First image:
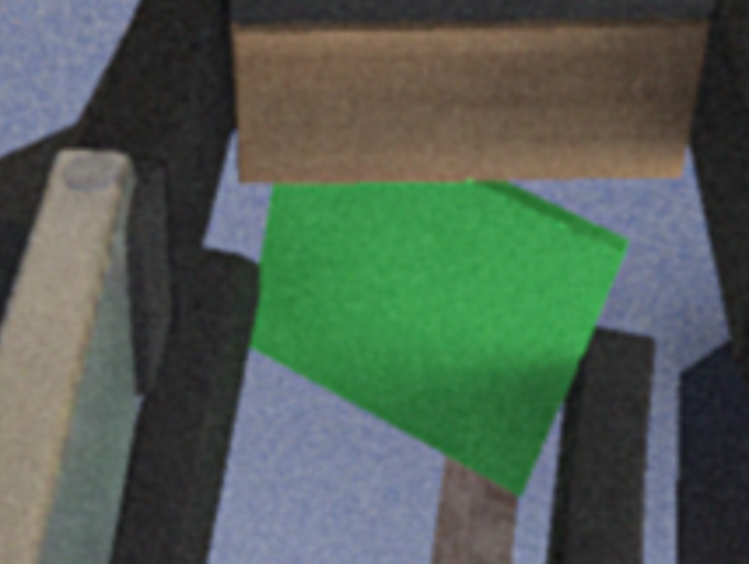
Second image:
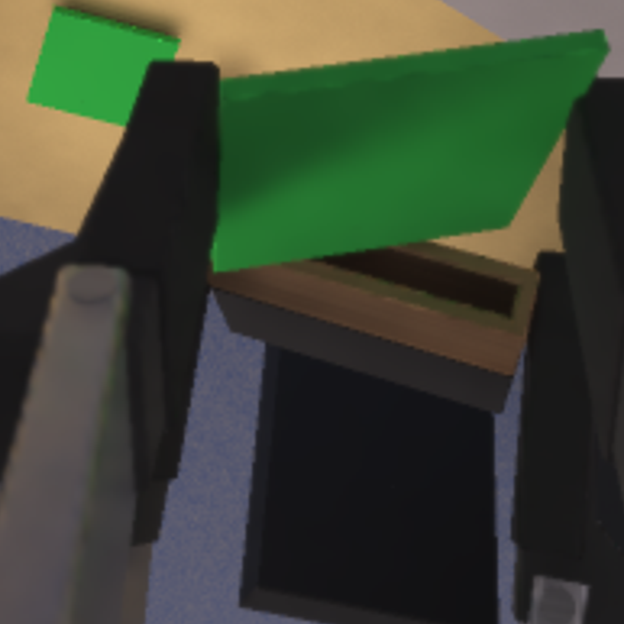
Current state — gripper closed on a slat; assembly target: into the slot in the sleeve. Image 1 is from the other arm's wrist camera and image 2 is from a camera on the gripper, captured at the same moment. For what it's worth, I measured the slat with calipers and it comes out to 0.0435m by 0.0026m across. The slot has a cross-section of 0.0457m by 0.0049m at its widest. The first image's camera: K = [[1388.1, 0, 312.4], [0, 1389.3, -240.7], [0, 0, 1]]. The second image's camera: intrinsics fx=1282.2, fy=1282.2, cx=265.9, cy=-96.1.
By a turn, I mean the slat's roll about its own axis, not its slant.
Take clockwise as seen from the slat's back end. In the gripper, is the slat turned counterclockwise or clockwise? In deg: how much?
Counterclockwise, 14 deg
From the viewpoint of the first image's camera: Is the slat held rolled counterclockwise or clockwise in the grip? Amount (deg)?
Clockwise, 14 deg
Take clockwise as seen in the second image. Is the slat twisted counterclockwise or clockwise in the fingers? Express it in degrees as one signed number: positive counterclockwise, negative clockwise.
14
